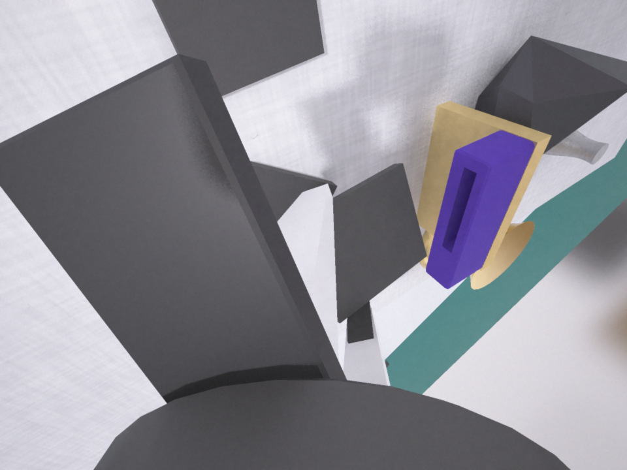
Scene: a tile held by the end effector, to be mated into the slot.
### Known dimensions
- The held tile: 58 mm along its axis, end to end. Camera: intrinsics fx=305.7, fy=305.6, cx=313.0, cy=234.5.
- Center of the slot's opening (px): (457, 214)
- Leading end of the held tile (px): (411, 211)
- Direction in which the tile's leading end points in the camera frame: [0.79, -0.47, 0.39]
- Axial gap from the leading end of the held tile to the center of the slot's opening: 20.6 mm
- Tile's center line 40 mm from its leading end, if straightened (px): (343, 246)
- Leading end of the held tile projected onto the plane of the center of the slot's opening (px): (442, 196)
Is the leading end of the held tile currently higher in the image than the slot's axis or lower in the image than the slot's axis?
Higher
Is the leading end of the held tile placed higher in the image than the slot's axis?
Yes
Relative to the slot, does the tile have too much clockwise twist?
No.
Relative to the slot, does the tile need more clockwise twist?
Yes.
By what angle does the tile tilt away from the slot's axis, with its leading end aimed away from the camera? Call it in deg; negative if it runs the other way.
+4
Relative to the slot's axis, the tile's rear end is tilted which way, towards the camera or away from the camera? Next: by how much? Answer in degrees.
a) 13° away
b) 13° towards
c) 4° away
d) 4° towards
d
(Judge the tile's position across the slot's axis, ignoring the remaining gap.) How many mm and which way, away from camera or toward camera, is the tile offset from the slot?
2.3 mm away from the camera.
